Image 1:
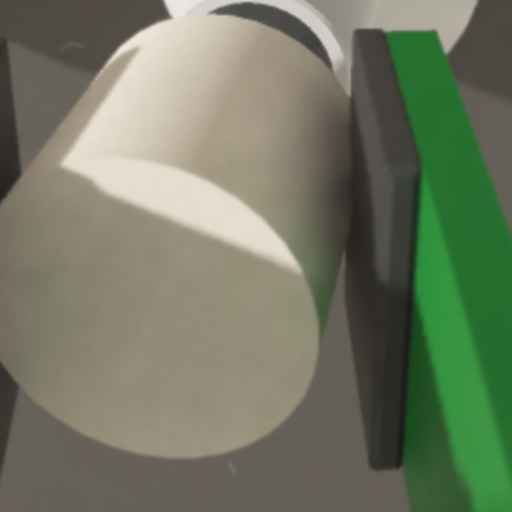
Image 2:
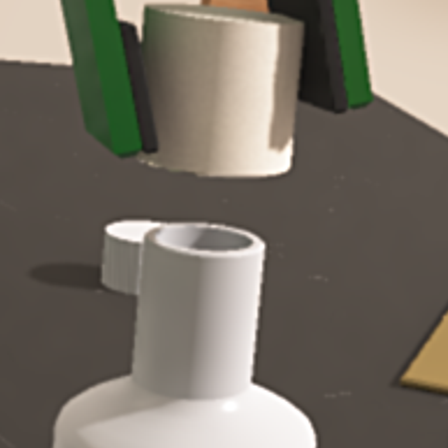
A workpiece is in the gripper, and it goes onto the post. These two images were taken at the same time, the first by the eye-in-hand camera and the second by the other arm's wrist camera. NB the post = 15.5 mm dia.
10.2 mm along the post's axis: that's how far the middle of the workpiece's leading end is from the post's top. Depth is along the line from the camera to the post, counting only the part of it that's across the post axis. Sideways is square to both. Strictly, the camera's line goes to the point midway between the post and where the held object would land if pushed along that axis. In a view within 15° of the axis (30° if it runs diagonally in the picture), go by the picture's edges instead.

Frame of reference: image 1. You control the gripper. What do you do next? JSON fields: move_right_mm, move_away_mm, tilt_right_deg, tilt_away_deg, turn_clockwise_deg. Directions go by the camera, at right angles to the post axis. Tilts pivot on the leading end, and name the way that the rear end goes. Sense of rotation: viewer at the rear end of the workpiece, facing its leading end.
{"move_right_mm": -0.1, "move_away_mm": 0.2, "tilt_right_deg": 0, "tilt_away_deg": 0, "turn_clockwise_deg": 0}
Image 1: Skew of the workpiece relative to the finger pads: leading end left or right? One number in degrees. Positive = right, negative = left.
15
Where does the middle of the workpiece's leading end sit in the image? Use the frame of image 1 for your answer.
(225, 141)
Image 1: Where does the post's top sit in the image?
(255, 75)
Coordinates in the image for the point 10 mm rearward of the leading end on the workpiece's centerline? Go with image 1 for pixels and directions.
(185, 223)
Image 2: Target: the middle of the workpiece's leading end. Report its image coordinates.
(210, 160)
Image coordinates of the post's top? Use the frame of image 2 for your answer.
(204, 238)
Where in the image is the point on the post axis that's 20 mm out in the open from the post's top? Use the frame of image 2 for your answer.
(218, 84)
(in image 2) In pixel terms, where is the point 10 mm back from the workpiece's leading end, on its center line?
(218, 82)
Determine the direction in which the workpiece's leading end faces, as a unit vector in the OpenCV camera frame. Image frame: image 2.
[-0.11, 0.98, 0.18]
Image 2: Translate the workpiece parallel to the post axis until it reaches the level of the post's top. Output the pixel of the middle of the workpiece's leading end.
(203, 238)
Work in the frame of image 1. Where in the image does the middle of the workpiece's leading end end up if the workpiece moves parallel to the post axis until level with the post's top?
(256, 74)
